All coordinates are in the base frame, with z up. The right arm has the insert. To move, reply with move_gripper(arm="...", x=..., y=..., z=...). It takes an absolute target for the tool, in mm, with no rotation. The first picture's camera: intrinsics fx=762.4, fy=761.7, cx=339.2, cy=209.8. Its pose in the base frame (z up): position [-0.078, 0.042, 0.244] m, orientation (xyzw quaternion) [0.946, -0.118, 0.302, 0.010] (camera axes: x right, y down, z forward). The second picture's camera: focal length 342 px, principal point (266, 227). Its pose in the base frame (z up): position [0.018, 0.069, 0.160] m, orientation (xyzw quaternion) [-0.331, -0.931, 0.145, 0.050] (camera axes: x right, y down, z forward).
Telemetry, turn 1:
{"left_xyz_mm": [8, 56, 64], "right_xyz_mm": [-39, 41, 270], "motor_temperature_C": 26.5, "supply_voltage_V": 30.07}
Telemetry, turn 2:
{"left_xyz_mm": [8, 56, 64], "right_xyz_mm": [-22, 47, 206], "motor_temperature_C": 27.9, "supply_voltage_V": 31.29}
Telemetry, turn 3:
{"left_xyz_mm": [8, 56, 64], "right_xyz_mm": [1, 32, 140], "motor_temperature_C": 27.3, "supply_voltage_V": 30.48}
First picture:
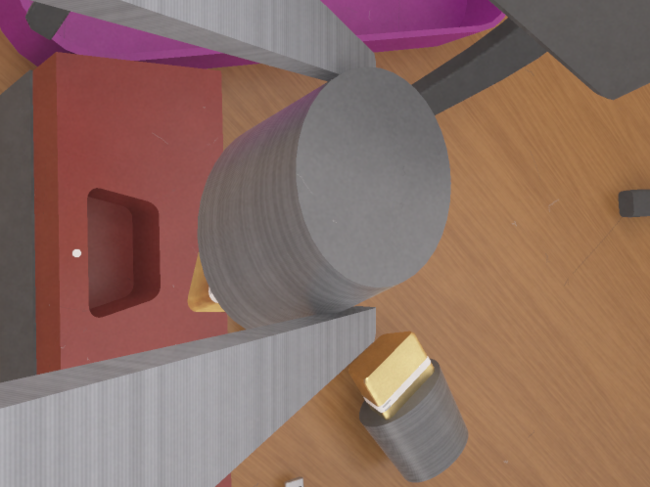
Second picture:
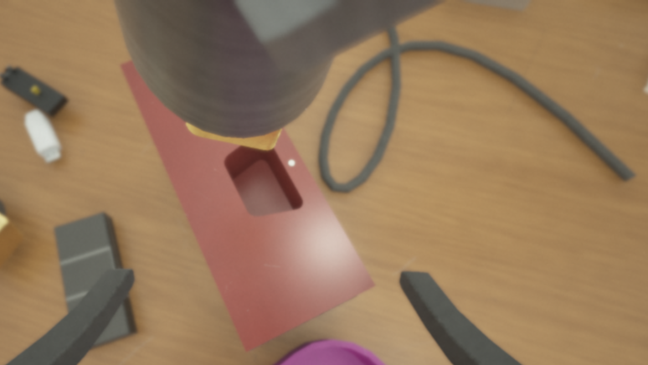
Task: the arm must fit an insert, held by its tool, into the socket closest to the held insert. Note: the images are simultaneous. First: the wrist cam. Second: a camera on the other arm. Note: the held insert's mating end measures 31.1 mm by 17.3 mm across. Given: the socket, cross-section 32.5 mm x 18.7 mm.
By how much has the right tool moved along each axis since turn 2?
[23, -15, -66]
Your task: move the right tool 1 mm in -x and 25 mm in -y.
move_gripper(arm="right", x=0, y=7, z=140)
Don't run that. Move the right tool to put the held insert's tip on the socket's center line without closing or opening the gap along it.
move_gripper(arm="right", x=-5, y=33, z=140)
